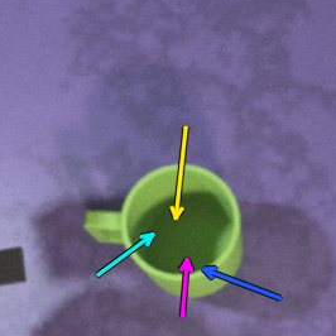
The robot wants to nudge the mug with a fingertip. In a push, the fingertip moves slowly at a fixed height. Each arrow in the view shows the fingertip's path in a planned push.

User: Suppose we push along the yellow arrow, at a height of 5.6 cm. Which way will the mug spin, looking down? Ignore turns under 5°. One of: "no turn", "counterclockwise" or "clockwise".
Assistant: no turn
